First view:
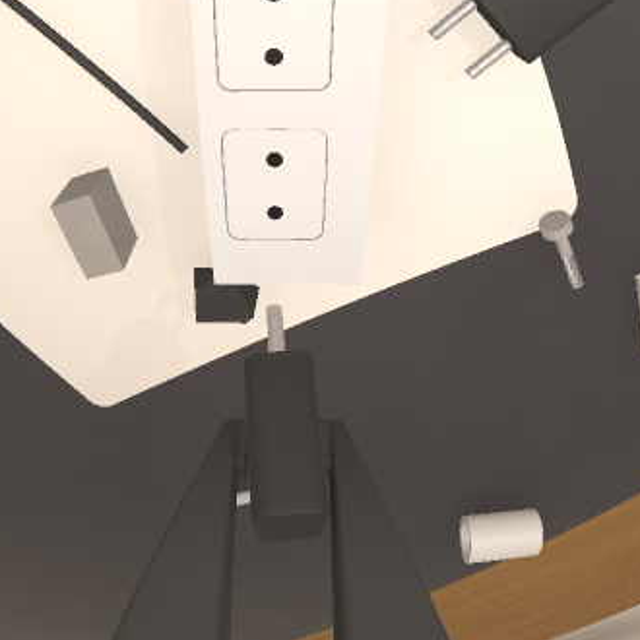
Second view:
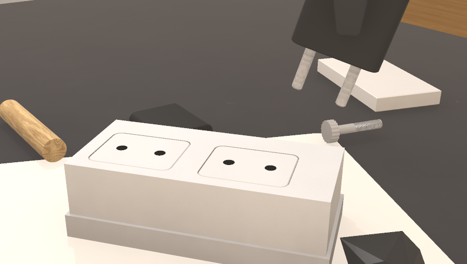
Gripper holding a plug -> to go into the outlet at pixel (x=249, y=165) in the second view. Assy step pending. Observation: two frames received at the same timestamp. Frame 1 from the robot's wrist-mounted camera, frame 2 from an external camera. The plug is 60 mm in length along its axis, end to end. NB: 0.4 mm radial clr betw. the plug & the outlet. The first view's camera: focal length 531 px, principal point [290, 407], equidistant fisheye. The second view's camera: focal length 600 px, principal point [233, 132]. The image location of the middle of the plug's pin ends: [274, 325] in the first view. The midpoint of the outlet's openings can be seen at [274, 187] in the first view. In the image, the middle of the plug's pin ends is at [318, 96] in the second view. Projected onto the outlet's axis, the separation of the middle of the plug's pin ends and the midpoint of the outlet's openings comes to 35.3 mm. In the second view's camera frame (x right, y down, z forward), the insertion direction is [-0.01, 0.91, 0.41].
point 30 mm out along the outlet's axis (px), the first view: [271, 235]
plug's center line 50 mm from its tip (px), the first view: [287, 491]
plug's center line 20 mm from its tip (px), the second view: [336, 51]
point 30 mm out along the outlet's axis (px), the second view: [250, 101]
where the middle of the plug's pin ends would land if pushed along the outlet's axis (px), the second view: [312, 173]
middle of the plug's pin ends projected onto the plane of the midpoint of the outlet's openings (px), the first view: [277, 259]
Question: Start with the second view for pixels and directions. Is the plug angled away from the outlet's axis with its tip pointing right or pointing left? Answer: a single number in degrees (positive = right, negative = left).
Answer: -17
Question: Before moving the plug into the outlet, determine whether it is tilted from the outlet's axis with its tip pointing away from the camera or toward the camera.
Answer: toward
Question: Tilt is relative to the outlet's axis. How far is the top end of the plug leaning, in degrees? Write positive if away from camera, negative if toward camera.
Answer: +2°
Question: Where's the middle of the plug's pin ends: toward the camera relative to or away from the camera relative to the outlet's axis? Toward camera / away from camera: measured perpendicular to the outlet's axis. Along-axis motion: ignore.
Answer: toward
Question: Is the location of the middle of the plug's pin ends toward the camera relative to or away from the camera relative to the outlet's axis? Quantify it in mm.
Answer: toward, 4.5 mm
